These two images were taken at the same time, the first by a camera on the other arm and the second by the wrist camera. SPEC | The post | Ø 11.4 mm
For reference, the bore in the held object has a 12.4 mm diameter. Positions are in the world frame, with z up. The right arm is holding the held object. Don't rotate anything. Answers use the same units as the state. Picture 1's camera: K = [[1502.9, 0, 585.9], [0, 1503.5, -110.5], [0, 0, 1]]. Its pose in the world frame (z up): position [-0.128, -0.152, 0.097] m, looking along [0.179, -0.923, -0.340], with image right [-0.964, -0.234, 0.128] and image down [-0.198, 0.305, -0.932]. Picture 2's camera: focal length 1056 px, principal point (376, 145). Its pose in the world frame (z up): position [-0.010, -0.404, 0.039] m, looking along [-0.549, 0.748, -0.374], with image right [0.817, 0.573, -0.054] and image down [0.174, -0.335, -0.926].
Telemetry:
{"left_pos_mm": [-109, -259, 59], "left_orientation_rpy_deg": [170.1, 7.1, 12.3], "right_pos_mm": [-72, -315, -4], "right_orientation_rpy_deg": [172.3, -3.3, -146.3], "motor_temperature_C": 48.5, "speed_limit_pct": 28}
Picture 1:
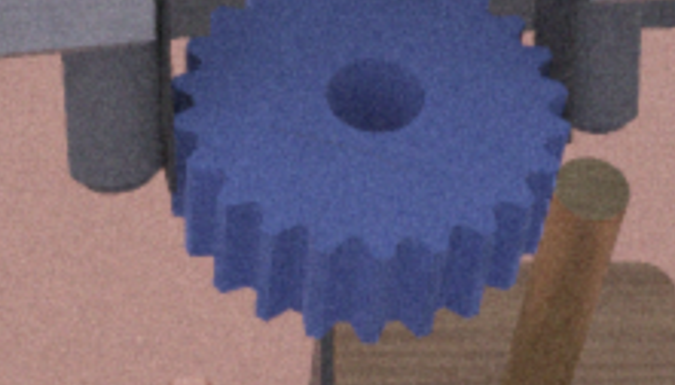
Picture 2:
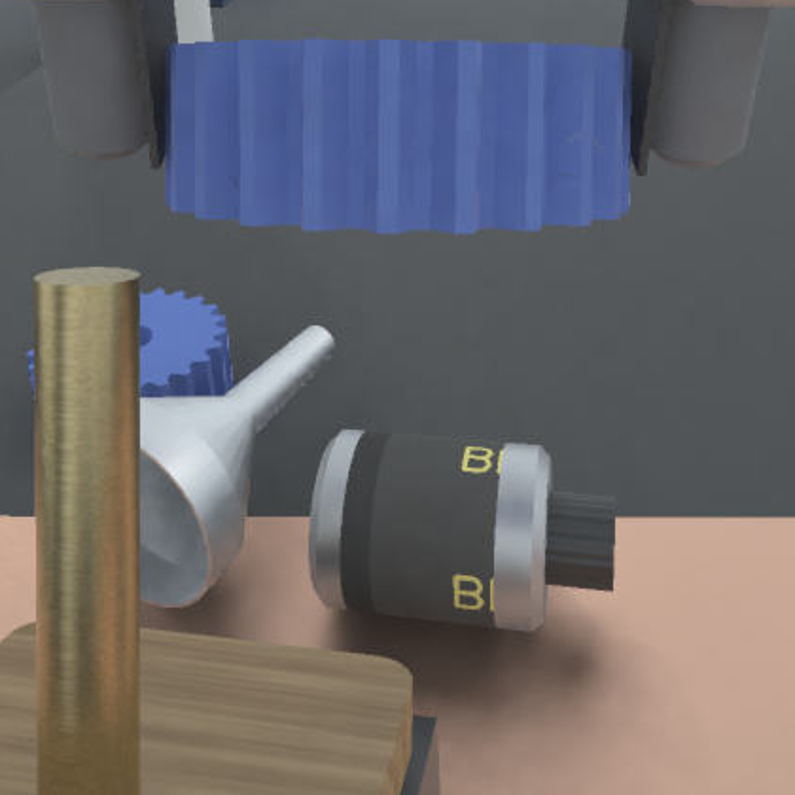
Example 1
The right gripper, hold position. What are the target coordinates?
[-72, -315, -4]
